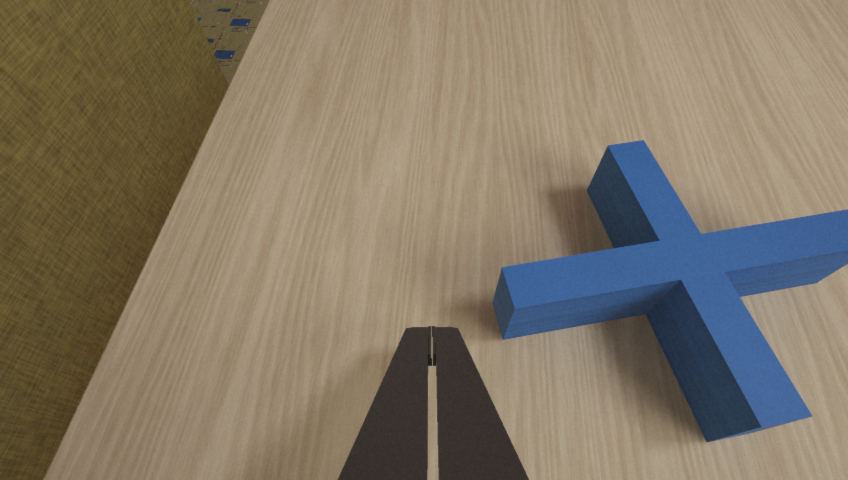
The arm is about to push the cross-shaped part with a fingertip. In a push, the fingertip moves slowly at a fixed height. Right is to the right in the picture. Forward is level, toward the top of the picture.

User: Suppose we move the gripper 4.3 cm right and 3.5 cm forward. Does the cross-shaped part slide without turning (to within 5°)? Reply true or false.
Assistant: false

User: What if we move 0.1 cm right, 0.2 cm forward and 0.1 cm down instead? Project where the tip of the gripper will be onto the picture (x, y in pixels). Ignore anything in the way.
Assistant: (433, 326)

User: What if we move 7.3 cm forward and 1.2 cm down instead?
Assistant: (430, 174)

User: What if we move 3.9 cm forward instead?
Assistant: (430, 227)
